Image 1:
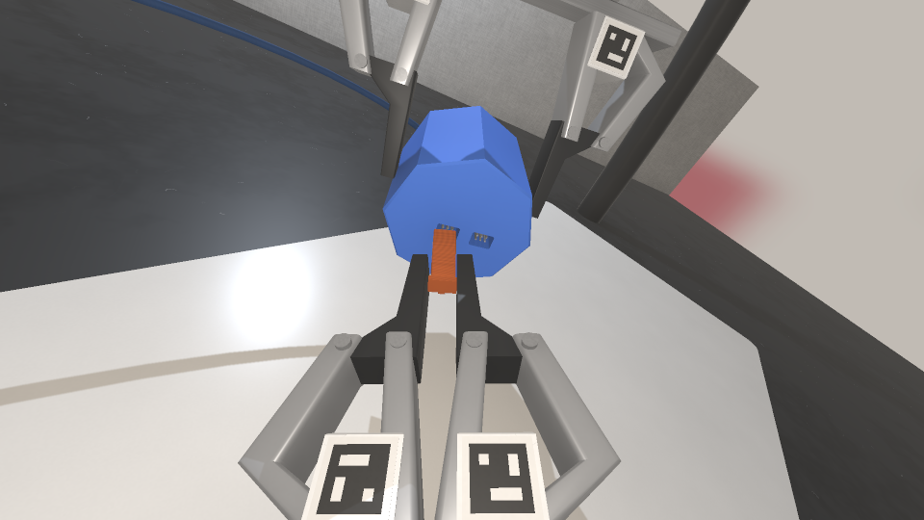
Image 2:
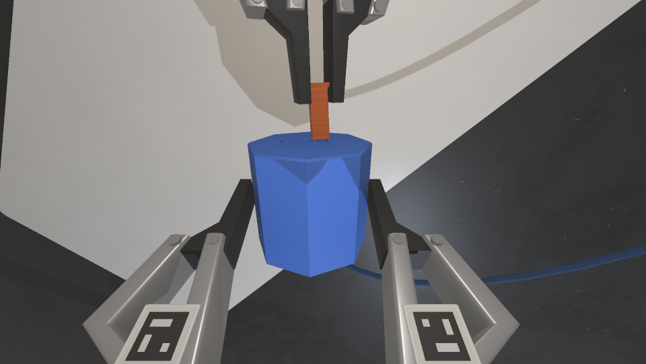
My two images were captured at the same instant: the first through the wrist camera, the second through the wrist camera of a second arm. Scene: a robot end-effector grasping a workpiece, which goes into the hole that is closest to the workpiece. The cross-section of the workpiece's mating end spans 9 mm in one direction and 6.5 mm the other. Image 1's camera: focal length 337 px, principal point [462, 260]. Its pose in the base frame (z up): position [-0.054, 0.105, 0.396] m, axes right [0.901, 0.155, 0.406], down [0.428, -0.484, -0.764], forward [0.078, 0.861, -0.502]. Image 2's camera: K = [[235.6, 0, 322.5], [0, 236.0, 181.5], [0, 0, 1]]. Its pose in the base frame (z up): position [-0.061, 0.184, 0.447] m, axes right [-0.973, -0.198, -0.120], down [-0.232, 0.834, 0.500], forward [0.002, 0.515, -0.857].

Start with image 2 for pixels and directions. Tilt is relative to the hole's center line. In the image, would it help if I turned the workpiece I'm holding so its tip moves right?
No

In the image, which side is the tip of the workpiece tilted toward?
Right

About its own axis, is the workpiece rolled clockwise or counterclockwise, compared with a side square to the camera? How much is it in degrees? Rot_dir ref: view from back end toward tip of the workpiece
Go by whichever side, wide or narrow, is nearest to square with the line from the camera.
9° counterclockwise

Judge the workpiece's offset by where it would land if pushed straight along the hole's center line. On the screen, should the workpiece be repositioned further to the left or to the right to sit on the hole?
It should be repositioned further to the left.

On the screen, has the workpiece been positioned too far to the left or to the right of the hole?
It has been positioned too far to the right.

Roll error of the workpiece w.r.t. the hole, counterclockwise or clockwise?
counterclockwise

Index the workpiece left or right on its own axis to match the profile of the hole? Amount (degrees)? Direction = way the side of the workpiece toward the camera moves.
9° left

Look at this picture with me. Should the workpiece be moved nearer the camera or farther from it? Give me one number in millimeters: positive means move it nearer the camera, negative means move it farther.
+1.2 mm

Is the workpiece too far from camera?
Yes

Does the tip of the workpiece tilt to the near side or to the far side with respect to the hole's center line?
near side

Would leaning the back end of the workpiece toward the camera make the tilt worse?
No

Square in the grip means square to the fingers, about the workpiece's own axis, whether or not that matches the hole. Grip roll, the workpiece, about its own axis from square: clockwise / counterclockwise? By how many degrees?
7° clockwise

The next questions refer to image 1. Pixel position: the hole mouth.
[447, 232]

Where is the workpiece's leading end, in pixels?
[444, 235]

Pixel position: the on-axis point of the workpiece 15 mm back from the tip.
[443, 262]

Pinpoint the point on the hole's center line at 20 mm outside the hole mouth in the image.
[444, 265]

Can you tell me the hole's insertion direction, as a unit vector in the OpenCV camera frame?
[0.01, -0.67, 0.74]

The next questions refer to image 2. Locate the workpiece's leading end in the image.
[320, 139]

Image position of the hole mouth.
[318, 140]

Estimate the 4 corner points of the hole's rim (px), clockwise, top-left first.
[309, 139], [327, 139], [328, 142], [309, 142]

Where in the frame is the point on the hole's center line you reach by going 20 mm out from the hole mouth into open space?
[318, 99]

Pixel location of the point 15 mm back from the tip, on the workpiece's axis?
[318, 108]

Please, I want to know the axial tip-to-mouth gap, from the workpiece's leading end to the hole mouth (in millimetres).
0.6

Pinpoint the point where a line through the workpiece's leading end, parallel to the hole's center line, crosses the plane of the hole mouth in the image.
[320, 140]

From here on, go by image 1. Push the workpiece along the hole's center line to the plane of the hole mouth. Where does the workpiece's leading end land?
[444, 234]

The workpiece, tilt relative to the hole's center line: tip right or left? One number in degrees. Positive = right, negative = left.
-2

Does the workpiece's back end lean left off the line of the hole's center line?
no
